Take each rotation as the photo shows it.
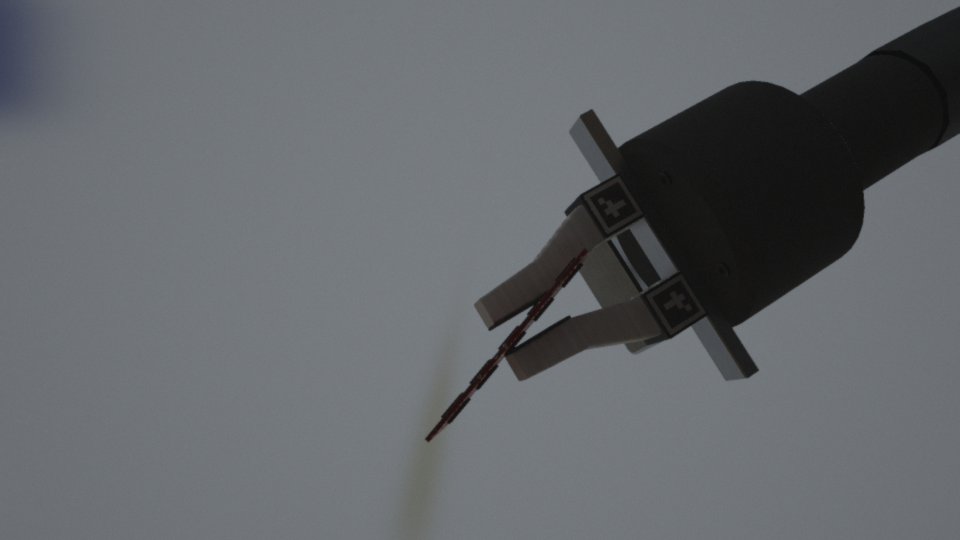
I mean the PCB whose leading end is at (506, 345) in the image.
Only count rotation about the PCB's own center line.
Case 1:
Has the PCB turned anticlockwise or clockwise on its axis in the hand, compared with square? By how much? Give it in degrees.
19° anticlockwise
